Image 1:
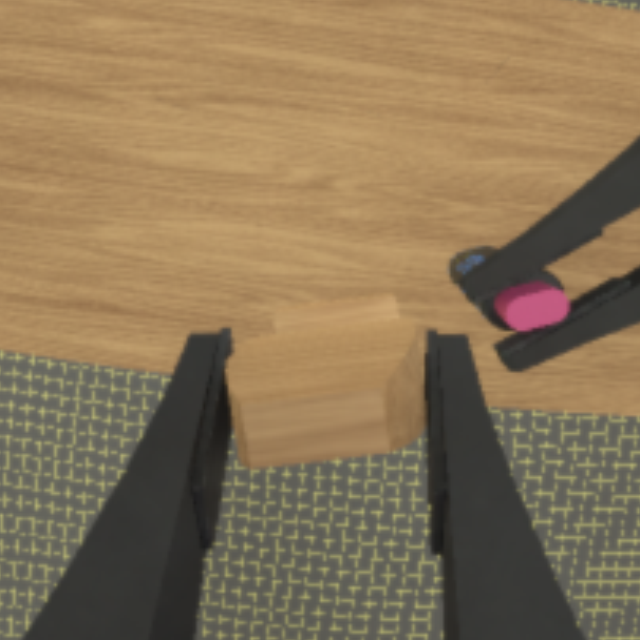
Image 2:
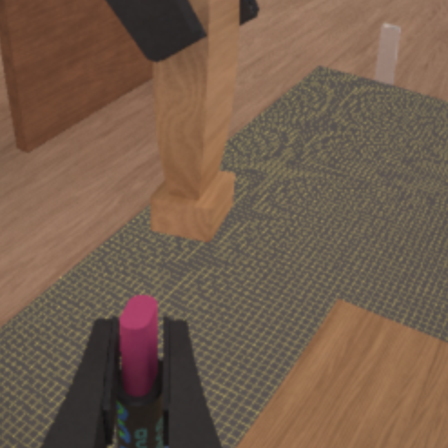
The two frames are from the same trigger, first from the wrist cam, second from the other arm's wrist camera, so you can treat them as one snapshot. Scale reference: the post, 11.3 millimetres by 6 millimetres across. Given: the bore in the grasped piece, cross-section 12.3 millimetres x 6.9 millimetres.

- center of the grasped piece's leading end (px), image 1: (342, 342)
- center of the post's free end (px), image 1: (537, 309)
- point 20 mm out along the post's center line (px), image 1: (556, 322)
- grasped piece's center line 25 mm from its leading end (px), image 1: (335, 363)
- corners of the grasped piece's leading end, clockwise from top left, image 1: (277, 307), (395, 291), (407, 376), (289, 391)
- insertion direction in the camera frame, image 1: [0.01, 0.08, 1.00]
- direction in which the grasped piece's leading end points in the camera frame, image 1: [0.01, 0.09, 1.00]
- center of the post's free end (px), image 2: (138, 311)
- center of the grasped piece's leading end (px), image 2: (193, 217)
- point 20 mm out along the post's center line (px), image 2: (136, 223)
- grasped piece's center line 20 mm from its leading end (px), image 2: (195, 139)
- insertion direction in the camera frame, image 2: [-0.01, 0.89, 0.46]
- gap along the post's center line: 3.7 mm
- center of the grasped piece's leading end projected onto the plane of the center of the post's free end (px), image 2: (192, 230)
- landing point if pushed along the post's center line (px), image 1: (343, 339)
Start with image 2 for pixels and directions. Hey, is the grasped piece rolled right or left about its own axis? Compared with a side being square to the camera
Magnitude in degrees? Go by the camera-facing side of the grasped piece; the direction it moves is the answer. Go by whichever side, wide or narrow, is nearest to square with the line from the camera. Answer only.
18° left
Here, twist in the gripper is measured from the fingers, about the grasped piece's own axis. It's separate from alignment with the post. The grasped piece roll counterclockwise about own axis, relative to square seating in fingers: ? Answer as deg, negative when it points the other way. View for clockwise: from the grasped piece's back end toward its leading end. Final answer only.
8
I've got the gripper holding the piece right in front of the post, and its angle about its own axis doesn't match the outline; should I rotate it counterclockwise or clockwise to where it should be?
Rotate it 6° counterclockwise.
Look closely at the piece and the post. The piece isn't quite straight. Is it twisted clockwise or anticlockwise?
clockwise
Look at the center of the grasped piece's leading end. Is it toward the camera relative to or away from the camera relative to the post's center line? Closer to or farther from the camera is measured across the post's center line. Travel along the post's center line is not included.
away
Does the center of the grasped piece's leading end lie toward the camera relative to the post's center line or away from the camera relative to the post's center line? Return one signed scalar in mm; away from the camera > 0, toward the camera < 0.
32.0
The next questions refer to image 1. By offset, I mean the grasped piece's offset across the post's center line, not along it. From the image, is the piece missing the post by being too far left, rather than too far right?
Yes
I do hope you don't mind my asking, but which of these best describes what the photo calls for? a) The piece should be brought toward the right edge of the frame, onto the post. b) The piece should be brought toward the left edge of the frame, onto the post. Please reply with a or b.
a
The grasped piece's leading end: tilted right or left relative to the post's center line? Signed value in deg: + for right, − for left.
0
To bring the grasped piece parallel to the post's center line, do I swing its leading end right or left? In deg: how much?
0°
